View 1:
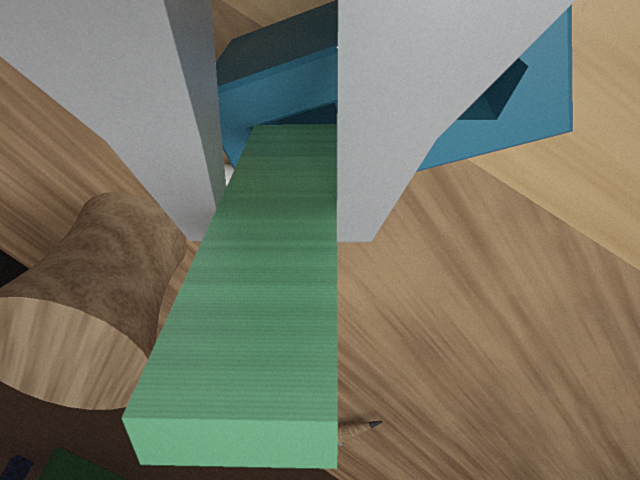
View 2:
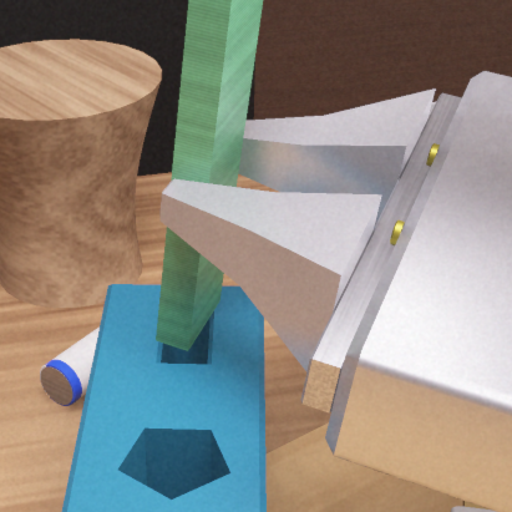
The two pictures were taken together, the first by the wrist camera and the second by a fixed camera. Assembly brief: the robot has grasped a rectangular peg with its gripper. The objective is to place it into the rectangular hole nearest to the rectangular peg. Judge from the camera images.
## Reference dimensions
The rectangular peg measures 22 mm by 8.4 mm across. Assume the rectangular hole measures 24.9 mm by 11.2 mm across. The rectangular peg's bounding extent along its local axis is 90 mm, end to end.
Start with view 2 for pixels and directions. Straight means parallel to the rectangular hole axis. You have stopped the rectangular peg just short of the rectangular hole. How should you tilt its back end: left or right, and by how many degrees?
Left, 5.9°
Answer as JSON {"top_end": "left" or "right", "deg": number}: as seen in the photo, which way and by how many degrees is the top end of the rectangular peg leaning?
{"top_end": "right", "deg": 5.9}
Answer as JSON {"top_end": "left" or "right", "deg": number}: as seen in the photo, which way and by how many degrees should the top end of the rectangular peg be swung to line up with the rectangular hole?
{"top_end": "left", "deg": 5.9}
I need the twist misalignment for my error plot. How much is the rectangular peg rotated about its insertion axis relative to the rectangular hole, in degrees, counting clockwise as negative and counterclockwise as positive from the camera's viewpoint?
-18.5°
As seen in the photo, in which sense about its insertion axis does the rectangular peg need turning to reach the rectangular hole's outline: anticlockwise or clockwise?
anticlockwise
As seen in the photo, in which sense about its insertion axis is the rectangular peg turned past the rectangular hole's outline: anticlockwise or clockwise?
clockwise
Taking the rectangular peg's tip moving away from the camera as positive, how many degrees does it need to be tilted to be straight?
-4.8°
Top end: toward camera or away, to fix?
away
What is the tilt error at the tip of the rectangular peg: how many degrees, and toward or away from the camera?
4.8° away from the camera
